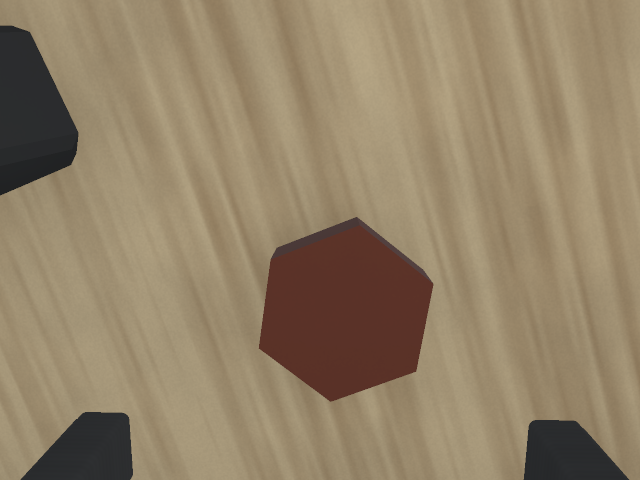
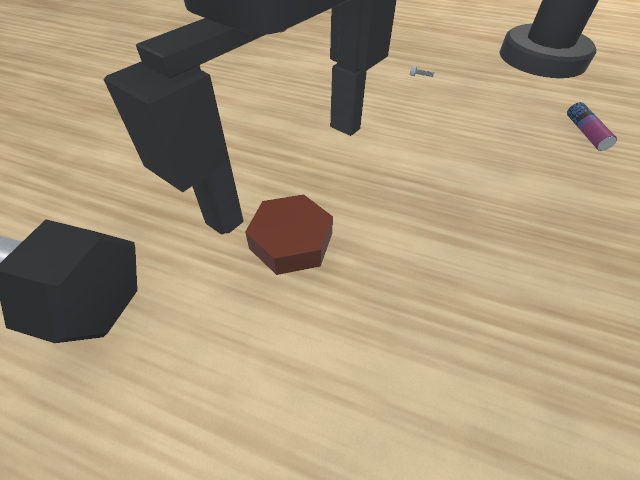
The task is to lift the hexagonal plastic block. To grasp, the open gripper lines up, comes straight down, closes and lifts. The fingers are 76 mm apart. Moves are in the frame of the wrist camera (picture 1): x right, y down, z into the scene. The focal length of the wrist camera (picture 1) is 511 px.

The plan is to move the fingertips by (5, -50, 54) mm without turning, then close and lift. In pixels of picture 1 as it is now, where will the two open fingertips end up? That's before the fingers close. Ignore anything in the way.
(213, 208) and (467, 210)

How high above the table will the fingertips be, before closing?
4 mm

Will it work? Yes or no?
No
